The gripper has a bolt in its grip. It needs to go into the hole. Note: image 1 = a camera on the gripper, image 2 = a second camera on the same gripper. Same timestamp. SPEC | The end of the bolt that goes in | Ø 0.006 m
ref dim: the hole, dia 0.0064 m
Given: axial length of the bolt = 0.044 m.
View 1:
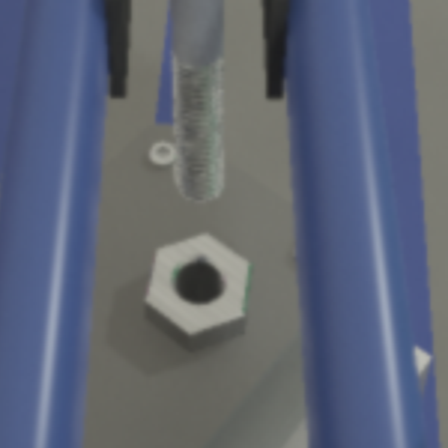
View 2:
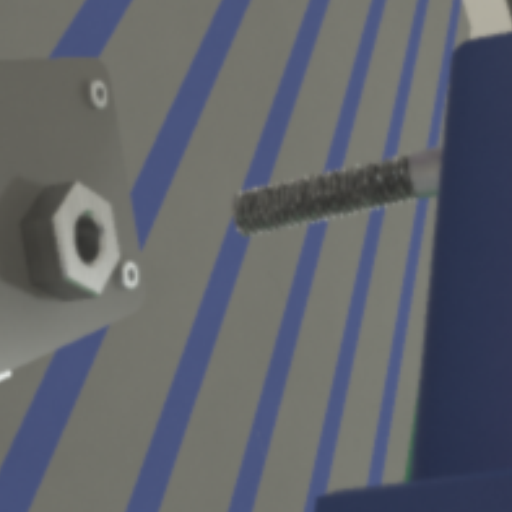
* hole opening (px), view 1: [199, 279]
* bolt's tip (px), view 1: [199, 184]
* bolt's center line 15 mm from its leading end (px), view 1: [198, 97]
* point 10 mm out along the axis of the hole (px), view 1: [199, 236]
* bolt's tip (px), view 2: [240, 214]
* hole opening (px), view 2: [90, 238]
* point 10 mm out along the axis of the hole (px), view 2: [161, 227]
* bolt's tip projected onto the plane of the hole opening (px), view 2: [90, 237]
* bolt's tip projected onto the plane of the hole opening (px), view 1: [199, 278]
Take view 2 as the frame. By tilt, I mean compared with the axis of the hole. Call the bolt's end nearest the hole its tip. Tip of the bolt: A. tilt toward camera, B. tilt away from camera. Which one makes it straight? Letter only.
B
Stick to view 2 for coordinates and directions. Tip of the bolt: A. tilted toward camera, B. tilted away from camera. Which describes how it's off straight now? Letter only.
A
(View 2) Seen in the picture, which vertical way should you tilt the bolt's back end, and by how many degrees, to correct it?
Down, 3.6°
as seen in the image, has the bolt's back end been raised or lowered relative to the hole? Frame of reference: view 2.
it's been raised.
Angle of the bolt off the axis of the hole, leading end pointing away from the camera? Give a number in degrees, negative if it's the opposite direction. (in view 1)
-4.4
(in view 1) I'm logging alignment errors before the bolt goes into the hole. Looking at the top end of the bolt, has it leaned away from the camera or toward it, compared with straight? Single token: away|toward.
away
